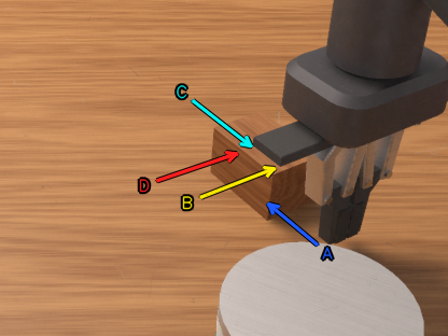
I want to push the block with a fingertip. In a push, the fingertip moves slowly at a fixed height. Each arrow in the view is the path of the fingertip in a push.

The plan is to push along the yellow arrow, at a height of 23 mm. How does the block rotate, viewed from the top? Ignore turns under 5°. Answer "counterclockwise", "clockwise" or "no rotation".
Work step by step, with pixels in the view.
The push goes from [201, 197] to [274, 168].
In the view, it goes mostly right.
The center of mass is at [264, 164]. Projected to the push's height, it's at [265, 155].
The push's line passes below the center of mass.
Pushing right, below the center of mass, turns it counterclockwise.
Answer: counterclockwise
